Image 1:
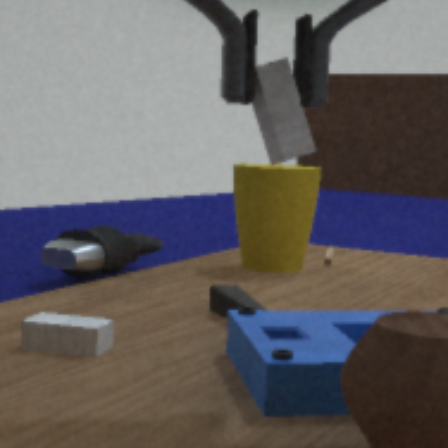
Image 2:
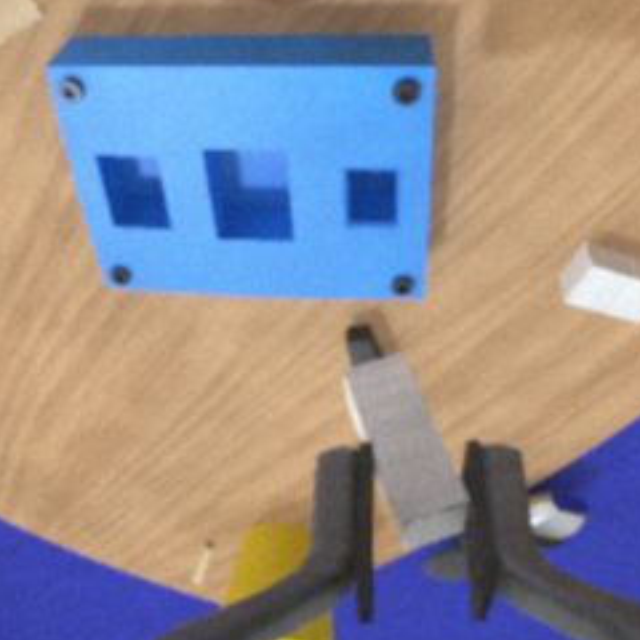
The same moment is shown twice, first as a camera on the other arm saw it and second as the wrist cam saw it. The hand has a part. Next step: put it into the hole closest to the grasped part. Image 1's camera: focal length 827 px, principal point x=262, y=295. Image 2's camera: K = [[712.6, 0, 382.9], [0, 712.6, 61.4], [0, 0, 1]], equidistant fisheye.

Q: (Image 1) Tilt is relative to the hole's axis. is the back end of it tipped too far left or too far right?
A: left
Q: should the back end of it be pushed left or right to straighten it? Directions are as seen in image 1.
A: right
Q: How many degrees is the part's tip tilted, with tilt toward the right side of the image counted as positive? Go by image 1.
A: 20°
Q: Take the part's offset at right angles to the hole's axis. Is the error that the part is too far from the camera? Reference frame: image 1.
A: No
